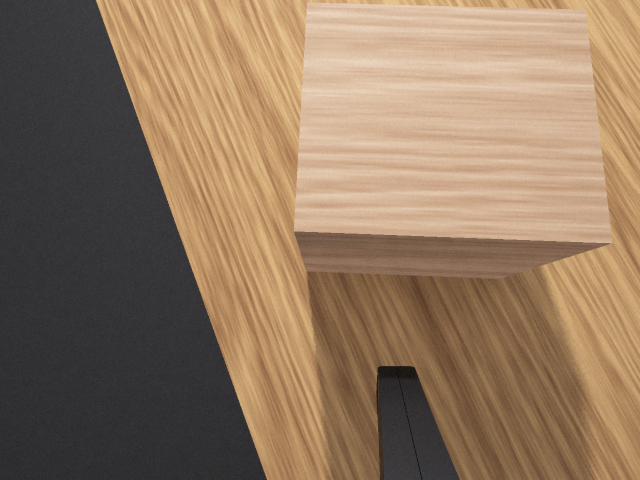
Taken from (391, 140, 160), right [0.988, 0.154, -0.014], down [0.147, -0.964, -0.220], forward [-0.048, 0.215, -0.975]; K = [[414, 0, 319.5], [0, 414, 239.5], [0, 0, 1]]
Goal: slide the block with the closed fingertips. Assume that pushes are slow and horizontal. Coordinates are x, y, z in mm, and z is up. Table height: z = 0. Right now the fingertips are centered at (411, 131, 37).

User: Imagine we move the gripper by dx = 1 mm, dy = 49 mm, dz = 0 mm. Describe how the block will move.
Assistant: It slides along with almost no turn.

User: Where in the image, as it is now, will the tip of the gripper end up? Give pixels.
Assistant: (416, 214)

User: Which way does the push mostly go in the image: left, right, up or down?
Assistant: up

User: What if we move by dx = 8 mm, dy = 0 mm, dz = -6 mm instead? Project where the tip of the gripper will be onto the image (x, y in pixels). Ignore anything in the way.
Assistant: (416, 378)

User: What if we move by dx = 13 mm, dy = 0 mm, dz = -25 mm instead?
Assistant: (420, 374)

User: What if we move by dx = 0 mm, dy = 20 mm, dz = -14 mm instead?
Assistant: (394, 309)
